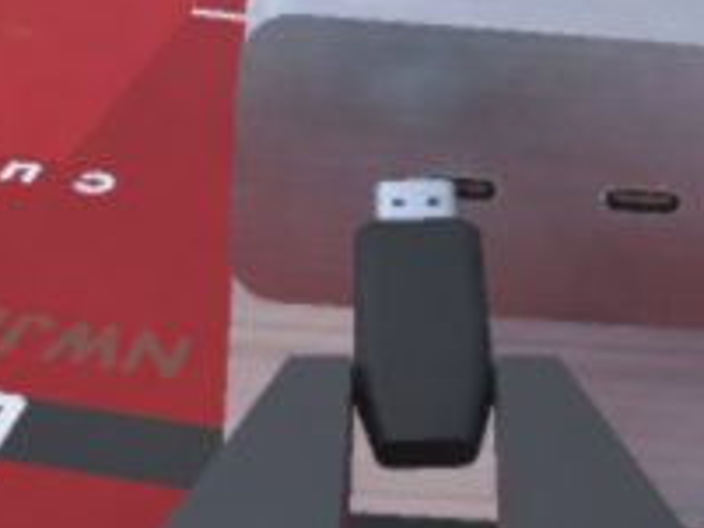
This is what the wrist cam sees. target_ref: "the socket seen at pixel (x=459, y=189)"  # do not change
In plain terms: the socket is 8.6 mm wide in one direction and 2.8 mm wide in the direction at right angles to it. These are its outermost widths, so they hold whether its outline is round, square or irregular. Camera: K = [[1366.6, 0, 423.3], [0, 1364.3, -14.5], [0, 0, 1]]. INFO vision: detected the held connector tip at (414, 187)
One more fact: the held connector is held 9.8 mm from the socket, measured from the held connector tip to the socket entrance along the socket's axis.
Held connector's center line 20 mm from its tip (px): (421, 342)
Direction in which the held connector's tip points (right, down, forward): [-0.04, -0.62, 0.78]
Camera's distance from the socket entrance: 15.8 cm
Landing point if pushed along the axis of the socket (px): (412, 146)
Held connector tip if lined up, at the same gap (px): (463, 231)
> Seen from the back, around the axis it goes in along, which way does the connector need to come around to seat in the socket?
Clockwise
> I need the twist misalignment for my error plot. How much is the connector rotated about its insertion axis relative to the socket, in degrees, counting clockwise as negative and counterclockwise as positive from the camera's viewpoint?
6°
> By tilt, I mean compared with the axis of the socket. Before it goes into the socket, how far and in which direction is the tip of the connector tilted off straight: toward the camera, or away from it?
19° toward the camera
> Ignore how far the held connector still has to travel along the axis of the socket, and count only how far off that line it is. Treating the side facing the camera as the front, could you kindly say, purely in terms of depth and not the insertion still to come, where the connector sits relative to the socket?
In front of it
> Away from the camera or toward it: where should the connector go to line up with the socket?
Away from it
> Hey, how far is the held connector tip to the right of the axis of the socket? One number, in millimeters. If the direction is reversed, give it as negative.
-4.9
